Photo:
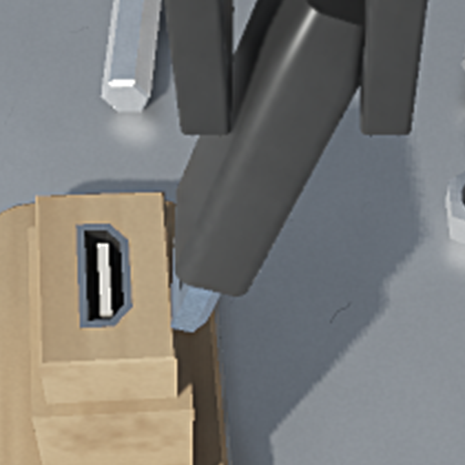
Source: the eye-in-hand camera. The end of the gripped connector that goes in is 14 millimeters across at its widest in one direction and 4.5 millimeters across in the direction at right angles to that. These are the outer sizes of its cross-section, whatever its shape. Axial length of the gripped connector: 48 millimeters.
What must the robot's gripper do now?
Tilt the gripped connector's rear end 17.3 degrees left and 4.5 degrees closer to the camera, pivoting on its leading end. Roll it 5.7 degrees counterclockwise, as seen from its rear end. Shift the gripped connector 10.8 mm left and 8.5 mm farther from the camera. Then slide it straight in.
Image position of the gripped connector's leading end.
(188, 288)
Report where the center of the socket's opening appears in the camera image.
(104, 274)
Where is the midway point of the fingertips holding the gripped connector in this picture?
(295, 75)
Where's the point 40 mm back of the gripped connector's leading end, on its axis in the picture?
(306, 41)
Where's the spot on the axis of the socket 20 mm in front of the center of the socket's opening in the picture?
(94, 176)
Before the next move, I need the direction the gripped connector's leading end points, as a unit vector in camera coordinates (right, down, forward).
[-0.36, 0.48, 0.80]
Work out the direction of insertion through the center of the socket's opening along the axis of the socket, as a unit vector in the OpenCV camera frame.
[-0.08, 0.41, 0.91]
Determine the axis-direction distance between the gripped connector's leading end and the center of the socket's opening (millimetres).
8.7 mm
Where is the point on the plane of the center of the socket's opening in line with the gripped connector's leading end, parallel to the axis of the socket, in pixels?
(188, 326)
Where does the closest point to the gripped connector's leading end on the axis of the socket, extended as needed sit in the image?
(100, 234)
